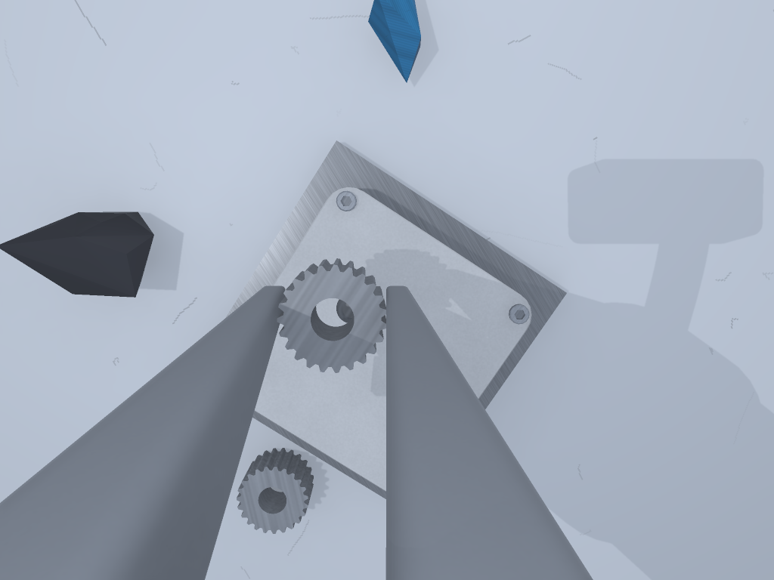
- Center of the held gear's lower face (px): (335, 307)
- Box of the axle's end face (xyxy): [342, 301, 359, 318]
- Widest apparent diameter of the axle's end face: 17 px
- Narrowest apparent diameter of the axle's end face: 16 px
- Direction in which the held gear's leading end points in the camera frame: [-0.04, -0.14, 0.99]
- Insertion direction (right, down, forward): [0.00, -0.14, 0.99]
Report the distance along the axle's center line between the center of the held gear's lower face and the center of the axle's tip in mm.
Unclear from nearly end-on: roughly 0 to 15 mm. A look from the side would settle it.
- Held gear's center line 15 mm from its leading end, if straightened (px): (330, 318)
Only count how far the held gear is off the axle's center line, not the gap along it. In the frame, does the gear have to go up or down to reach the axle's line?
It has to go down in the frame.
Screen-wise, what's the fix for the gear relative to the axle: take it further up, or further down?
Take it further down on the screen.
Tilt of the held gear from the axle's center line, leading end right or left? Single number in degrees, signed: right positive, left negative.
-2
